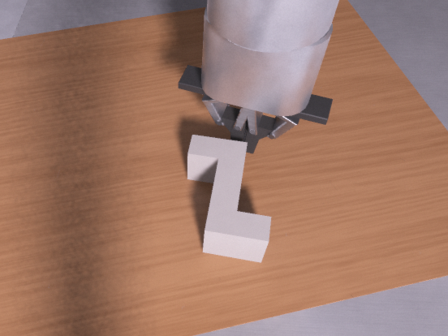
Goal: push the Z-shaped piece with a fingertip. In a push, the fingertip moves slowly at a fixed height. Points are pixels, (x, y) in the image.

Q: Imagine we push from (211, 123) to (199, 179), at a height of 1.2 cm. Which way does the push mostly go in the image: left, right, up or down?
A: down

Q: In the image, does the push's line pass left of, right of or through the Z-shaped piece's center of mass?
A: Left of it

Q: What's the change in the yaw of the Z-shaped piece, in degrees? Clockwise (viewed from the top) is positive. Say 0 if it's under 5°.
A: -7
